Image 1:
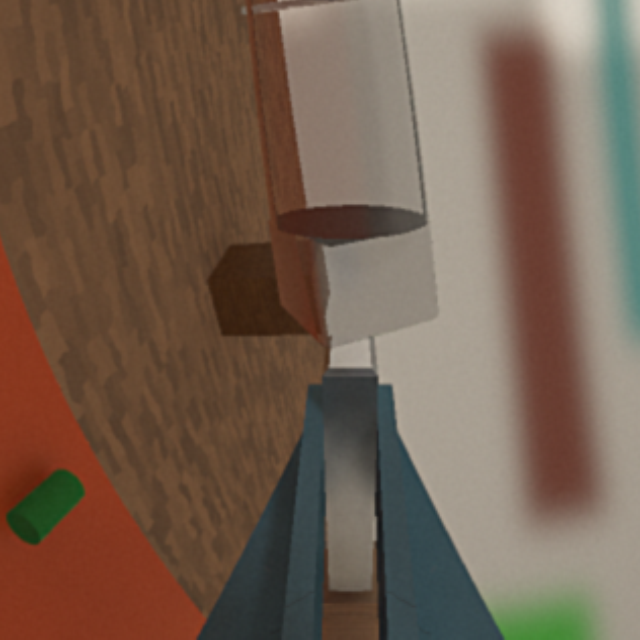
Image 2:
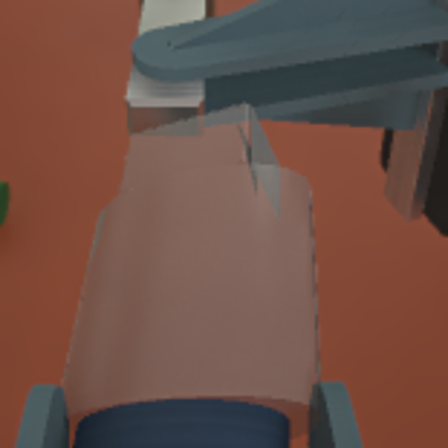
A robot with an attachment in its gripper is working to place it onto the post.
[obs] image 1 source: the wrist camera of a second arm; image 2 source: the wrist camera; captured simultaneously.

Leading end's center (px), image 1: [353, 311]
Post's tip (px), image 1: [350, 350]
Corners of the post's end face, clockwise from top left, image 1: [332, 334], [368, 334], [371, 367], [329, 367]
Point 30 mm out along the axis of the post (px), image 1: [350, 182]
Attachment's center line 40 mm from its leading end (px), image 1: [321, 52]
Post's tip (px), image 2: [164, 121]
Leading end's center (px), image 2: [205, 151]
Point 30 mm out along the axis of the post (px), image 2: [155, 221]
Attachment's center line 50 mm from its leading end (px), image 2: [183, 391]
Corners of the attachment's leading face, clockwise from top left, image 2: [128, 133], [249, 100], [281, 168], [167, 196]
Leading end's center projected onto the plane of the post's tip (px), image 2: [206, 119]
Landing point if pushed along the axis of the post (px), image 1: [353, 372]
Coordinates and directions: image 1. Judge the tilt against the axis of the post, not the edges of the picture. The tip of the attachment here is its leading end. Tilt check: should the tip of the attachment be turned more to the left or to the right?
left
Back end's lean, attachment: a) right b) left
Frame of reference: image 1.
b
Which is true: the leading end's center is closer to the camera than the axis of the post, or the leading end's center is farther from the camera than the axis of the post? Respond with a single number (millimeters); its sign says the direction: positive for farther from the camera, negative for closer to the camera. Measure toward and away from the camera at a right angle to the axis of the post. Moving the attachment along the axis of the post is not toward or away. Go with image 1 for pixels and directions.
-8.2
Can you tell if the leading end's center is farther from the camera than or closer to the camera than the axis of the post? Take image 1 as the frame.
Closer
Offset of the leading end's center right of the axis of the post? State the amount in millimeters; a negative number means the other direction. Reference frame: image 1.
0.5
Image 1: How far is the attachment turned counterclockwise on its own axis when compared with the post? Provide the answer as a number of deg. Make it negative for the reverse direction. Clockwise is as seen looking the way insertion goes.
22
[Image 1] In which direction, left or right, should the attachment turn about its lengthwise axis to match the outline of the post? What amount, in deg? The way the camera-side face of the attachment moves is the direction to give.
Left, 22°
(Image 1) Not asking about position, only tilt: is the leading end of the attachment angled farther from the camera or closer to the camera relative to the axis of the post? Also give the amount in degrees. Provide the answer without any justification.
Closer, 3°
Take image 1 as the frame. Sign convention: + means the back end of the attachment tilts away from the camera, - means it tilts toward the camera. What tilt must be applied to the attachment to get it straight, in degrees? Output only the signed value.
-3
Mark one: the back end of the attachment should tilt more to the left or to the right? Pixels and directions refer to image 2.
right
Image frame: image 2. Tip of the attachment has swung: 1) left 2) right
2
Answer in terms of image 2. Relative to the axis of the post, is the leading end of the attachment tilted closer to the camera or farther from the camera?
Closer
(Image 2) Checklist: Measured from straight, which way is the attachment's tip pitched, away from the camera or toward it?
The tip is pitched 7° toward the camera.
